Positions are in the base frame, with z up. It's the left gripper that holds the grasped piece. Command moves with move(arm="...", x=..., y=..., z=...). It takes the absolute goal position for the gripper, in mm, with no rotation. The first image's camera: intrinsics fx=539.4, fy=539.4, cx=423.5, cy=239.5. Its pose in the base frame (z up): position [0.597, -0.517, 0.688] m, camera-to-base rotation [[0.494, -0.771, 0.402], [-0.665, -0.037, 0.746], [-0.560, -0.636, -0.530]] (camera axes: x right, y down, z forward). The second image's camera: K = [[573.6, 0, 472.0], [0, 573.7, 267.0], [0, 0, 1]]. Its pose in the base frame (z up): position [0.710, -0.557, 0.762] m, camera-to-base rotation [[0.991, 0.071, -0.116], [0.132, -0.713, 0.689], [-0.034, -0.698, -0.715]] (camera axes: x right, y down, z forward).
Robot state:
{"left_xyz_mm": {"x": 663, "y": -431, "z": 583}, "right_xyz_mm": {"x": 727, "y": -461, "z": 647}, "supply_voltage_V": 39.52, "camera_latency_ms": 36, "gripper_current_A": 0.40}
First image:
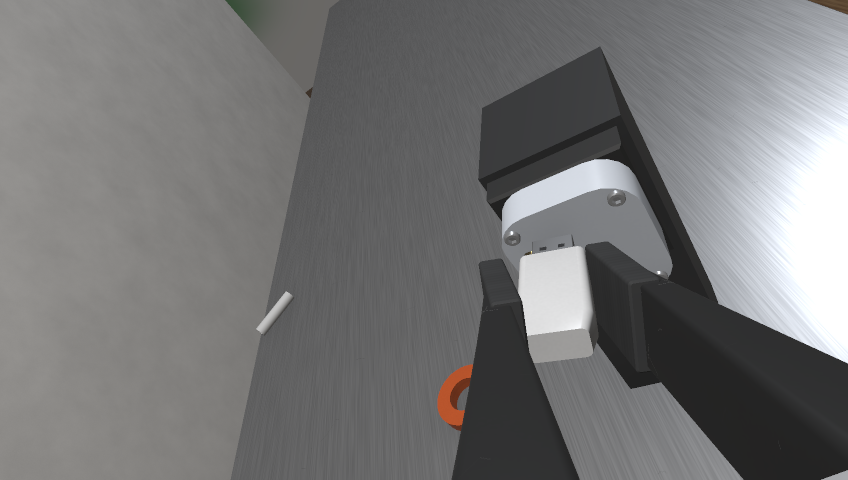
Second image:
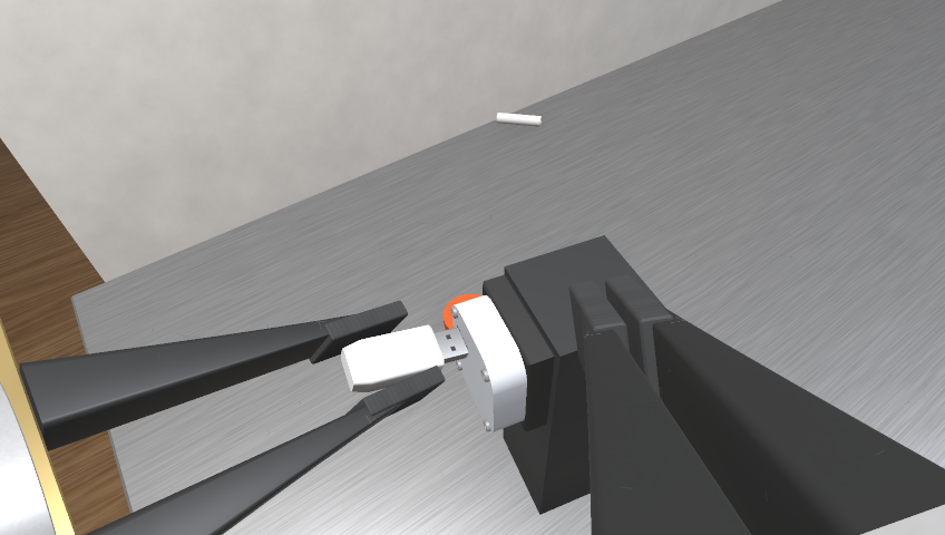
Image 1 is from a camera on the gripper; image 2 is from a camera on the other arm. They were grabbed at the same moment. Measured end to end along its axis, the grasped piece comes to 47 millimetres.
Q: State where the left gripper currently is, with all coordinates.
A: {"x": 663, "y": -431, "z": 583}

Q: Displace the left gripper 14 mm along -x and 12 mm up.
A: move(arm="left", x=649, y=-431, z=595)

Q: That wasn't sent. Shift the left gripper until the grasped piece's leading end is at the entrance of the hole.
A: move(arm="left", x=662, y=-427, z=579)
